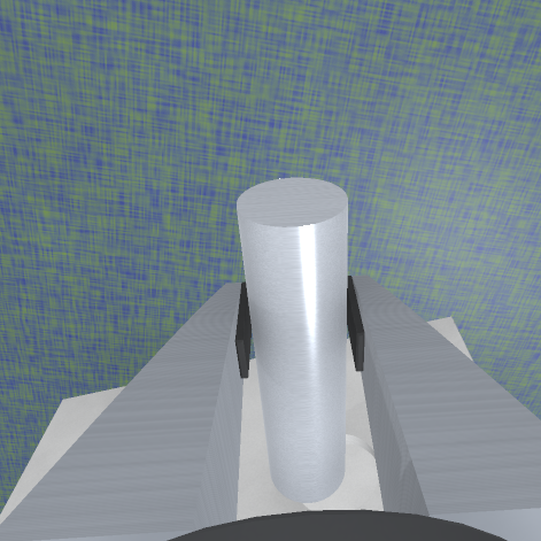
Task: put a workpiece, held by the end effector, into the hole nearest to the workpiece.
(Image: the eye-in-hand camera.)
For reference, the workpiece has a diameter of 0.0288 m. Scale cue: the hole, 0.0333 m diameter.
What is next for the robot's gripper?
Swing the workpiece's tail end 11° left and 5° to the far side, pivoting on its tip. Shift the workpiece 9 mm right and 5 mm to the near side. Then guide it straight in.
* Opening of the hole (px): [335, 471]
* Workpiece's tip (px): [307, 466]
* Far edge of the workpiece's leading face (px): [297, 435]
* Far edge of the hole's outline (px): [321, 437]
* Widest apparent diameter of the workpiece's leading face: 75 px
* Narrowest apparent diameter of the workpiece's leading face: 69 px
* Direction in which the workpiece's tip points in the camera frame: [0.04, 0.85, 0.52]
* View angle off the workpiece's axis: 34°
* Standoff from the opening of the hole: 3 mm
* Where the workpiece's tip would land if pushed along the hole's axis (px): [309, 471]
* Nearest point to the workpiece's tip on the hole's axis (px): [333, 466]
